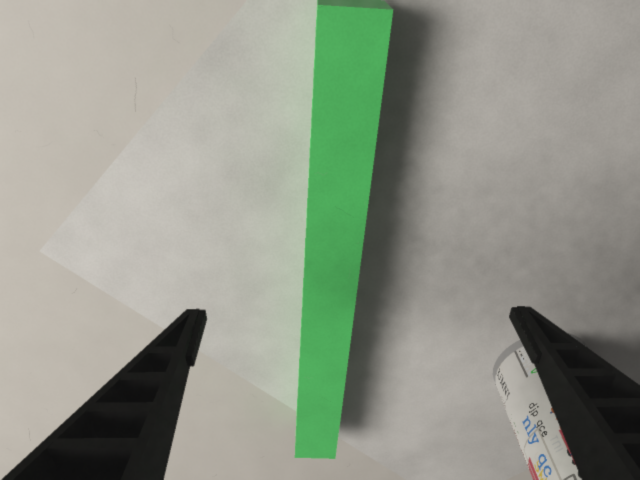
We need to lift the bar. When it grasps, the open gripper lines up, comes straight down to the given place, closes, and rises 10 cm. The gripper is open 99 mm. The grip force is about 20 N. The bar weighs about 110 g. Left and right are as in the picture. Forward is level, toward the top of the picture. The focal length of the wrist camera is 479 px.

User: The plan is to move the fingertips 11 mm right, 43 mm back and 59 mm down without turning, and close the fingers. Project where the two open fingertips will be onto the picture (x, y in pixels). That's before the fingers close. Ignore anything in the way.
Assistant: (264, 299) and (470, 297)

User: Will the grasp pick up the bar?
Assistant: Yes

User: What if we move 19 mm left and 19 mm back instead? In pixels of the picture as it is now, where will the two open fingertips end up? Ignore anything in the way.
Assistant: (160, 355) and (444, 352)

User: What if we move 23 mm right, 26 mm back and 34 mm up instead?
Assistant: (273, 456) and (605, 453)

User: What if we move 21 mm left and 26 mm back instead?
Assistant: (158, 369) and (435, 367)

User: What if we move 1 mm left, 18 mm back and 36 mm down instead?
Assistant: (227, 287) and (469, 286)

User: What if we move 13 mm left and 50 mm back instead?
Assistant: (189, 412) and (447, 409)

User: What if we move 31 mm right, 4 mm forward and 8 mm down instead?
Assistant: (301, 287) and (595, 285)

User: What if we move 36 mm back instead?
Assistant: (219, 388) and (488, 385)

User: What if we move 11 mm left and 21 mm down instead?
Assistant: (188, 275) and (460, 273)
